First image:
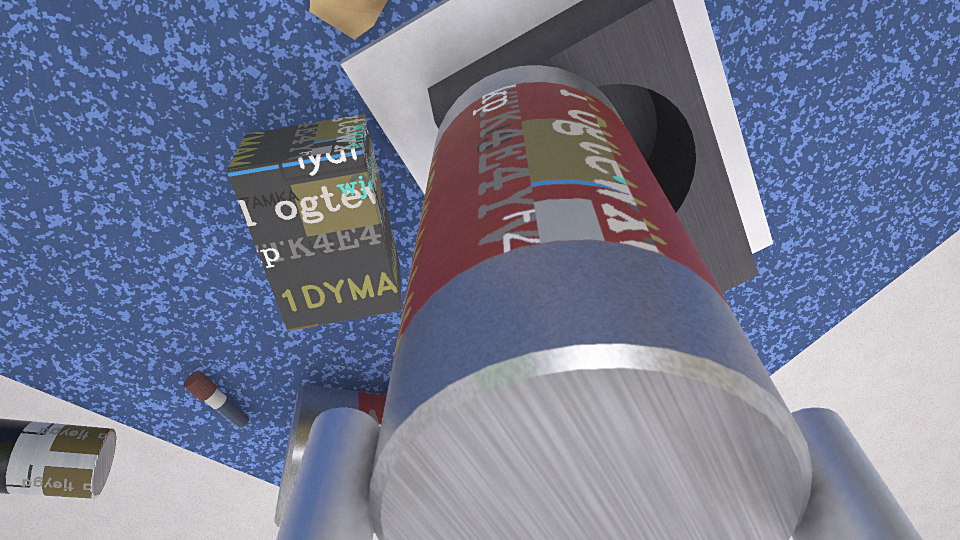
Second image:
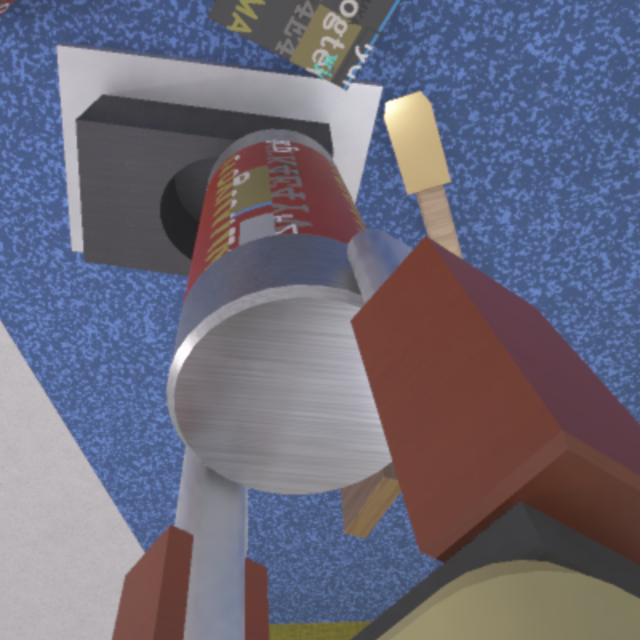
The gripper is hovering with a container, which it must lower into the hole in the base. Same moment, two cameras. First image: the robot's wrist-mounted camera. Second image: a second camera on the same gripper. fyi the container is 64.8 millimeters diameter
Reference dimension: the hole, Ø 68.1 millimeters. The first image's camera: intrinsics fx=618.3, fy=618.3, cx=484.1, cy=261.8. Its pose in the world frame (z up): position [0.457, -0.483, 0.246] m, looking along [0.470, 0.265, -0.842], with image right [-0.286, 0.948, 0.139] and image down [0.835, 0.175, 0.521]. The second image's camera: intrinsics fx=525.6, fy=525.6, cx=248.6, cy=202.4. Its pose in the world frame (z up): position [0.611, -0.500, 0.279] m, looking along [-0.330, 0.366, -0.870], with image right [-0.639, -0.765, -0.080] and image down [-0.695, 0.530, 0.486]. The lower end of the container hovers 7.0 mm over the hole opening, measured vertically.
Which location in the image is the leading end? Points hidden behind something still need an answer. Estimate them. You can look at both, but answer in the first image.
[529, 161]

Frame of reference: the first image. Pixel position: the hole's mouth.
[605, 177]

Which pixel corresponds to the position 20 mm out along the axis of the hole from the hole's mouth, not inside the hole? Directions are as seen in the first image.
[623, 202]

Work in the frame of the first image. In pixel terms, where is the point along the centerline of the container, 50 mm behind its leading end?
[541, 232]

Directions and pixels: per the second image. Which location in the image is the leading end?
[274, 193]

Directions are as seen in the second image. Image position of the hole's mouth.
[224, 217]

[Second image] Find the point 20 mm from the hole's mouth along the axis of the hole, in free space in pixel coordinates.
[219, 238]

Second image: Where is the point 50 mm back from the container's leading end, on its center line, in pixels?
[279, 239]

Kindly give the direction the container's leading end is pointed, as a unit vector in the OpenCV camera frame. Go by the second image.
[0.00, -0.38, 0.92]

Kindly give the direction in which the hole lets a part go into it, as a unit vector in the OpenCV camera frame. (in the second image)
[0.08, -0.49, 0.87]

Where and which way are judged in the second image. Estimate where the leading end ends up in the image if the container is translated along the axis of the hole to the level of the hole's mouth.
[274, 186]

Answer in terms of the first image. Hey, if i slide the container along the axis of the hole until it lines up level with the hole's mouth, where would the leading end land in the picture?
[525, 153]

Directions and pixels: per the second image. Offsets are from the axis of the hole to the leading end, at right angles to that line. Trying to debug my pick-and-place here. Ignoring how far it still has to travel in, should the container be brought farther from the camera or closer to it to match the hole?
Farther

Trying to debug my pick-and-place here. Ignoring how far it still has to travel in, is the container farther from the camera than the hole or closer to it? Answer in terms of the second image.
Closer

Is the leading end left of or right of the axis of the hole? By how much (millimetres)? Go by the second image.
Right, 22.6 mm

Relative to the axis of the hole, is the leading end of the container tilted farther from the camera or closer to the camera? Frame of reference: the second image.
Farther

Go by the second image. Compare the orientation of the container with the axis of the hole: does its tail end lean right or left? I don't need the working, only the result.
Right

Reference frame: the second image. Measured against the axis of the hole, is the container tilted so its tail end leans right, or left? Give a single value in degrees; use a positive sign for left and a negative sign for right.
-3.6

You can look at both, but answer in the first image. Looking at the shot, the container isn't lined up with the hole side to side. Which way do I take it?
Right

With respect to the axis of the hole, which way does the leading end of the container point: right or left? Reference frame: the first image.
Right

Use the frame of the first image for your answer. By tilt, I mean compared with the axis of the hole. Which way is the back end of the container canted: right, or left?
It's canted left.
